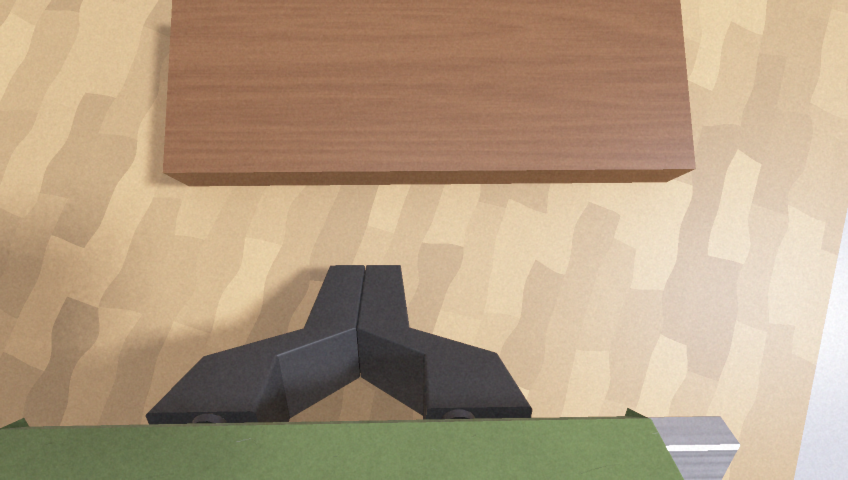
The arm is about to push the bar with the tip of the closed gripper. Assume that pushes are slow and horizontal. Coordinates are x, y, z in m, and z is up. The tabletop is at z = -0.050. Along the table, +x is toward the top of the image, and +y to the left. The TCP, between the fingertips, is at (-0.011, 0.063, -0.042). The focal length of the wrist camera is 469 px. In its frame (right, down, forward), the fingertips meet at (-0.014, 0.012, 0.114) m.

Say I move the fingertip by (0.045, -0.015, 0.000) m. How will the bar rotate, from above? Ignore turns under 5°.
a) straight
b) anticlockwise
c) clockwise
a
